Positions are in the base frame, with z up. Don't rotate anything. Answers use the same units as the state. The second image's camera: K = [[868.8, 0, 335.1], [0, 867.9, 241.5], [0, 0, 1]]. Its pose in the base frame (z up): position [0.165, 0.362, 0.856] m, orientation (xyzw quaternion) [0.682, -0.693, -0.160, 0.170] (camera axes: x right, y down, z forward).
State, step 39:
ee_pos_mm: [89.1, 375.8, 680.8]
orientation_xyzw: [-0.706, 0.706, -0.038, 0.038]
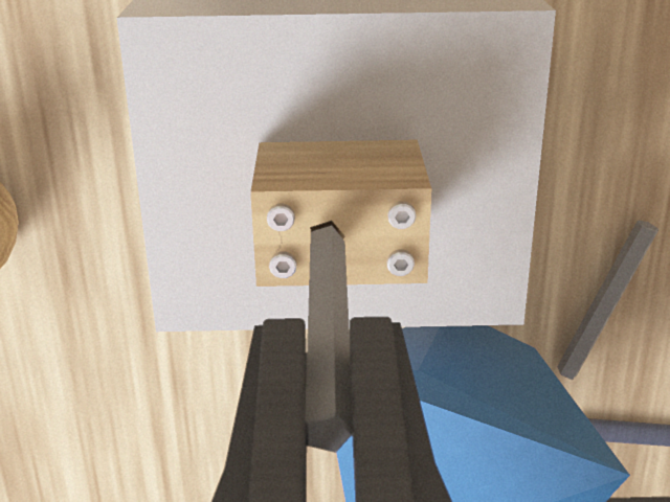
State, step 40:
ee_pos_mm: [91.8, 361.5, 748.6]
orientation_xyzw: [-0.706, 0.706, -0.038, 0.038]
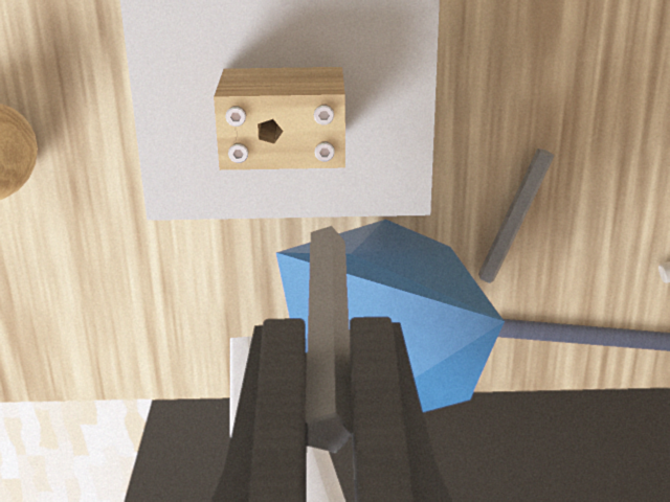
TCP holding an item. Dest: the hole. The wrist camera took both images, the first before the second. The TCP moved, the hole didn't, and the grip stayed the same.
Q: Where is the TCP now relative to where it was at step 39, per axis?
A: [2.7, -14.3, 67.8]
